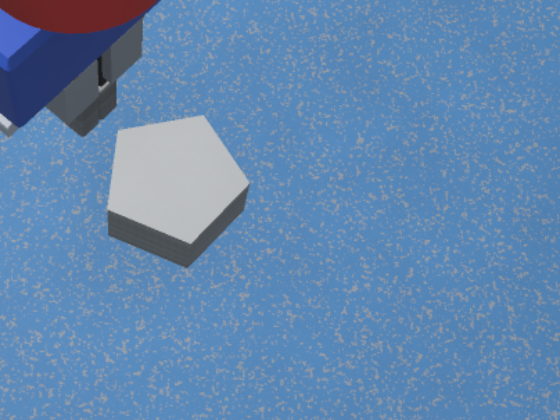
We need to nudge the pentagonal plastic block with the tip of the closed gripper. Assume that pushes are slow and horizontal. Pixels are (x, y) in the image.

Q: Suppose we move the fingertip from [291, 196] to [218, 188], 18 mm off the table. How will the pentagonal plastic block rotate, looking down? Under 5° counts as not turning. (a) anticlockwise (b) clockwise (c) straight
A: c
